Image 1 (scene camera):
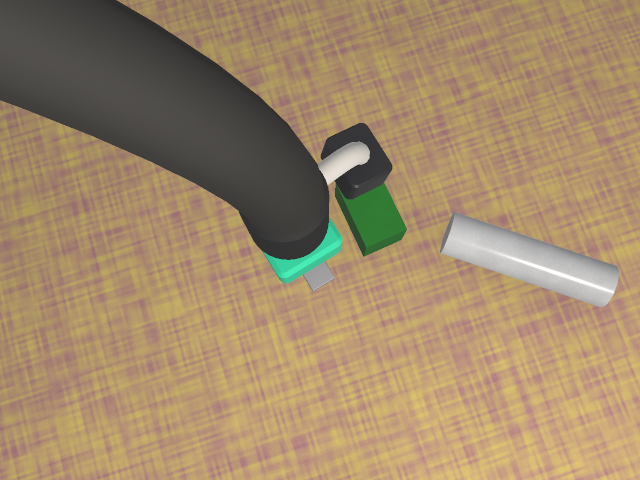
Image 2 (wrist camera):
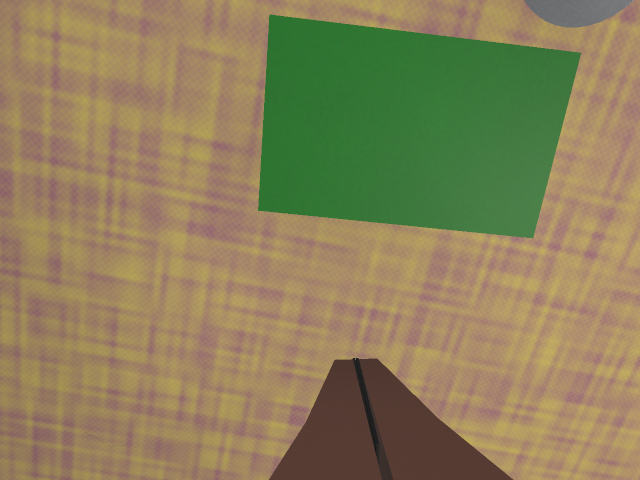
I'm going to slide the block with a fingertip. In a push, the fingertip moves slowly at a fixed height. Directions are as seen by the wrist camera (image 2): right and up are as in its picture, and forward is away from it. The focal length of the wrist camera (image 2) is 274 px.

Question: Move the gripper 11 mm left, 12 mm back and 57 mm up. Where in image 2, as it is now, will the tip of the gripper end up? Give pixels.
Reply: (317, 164)

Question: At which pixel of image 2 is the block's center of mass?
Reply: (385, 149)

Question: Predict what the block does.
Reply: It slides, and turns clockwise by about 15° (seen from above).
